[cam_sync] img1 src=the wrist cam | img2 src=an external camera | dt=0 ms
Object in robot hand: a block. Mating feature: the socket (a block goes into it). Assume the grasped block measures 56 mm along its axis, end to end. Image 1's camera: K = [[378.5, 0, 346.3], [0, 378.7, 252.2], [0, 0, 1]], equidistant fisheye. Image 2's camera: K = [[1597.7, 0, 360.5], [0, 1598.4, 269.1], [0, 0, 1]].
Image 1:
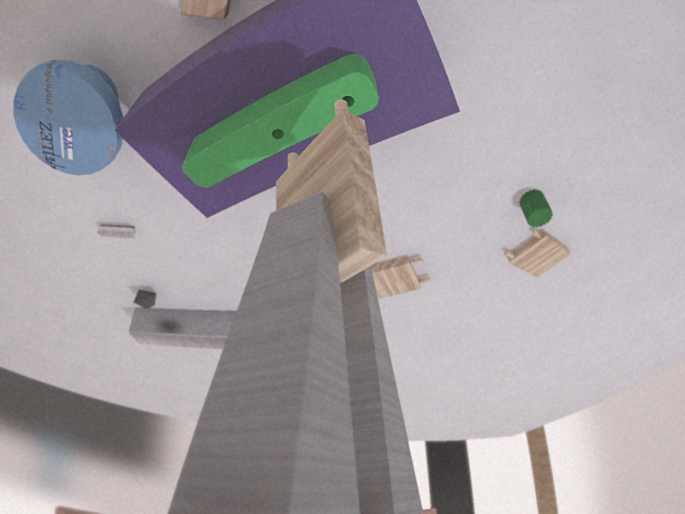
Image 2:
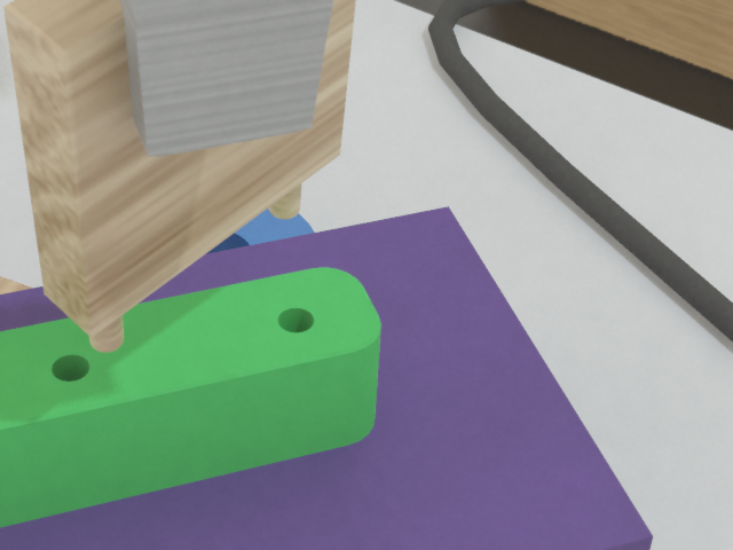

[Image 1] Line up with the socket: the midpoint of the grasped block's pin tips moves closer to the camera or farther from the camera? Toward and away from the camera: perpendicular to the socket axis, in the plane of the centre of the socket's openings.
farther
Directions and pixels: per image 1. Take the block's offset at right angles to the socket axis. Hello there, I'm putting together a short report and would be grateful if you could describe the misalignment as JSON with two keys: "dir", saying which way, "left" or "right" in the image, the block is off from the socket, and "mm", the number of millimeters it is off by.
{"dir": "right", "mm": 1.5}
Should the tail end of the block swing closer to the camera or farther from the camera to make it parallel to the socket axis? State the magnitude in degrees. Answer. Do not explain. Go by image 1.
closer, 11°
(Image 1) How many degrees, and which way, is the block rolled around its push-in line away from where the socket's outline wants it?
27° counterclockwise.
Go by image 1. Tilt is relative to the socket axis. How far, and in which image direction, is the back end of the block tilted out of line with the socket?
5° to the right
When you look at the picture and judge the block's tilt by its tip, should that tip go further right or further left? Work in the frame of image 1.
The tip should go further right.
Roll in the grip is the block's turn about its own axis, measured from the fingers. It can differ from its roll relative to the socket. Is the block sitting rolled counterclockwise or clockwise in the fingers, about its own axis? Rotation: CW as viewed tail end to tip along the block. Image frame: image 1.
counterclockwise
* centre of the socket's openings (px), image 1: x=311, y=117
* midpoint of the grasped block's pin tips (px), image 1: x=315, y=130
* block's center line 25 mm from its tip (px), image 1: x=318, y=188
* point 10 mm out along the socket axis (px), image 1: x=310, y=132
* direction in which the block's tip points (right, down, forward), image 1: [-0.09, -0.89, 0.44]
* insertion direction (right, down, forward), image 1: [-0.03, -0.79, 0.62]
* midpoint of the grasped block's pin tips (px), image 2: x=198, y=273
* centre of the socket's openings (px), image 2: x=185, y=343
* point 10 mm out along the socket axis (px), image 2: x=183, y=285
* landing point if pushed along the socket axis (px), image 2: x=200, y=337
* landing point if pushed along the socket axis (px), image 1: x=316, y=114
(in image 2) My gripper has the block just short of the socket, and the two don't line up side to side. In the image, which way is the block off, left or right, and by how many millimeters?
Right, 2.0 mm
